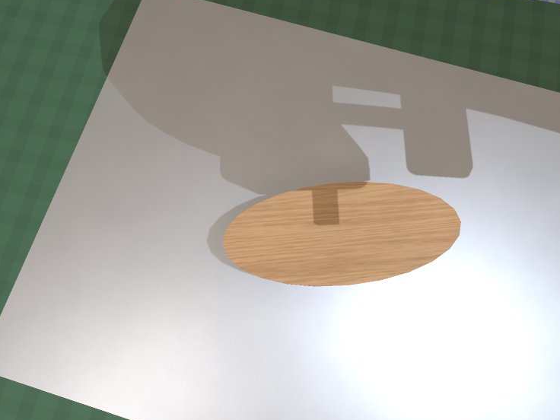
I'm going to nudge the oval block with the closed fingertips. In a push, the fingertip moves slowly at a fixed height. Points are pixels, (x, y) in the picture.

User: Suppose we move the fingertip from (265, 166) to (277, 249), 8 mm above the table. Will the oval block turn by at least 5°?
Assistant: Yes.
